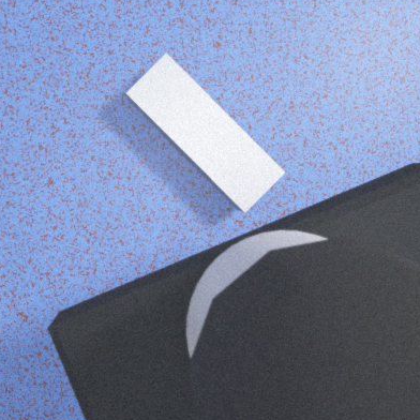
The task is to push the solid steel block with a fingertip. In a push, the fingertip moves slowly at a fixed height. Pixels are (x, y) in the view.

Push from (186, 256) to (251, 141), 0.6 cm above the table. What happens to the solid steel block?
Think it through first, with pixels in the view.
In the view, it goes mostly up.
The center of mass is at (203, 134).
The push's line passes right of the center of mass.
Pushing up, right of the center of mass, turns it counterclockwise.
Answer: It slides, and turns counterclockwise by about 50° (seen from above).
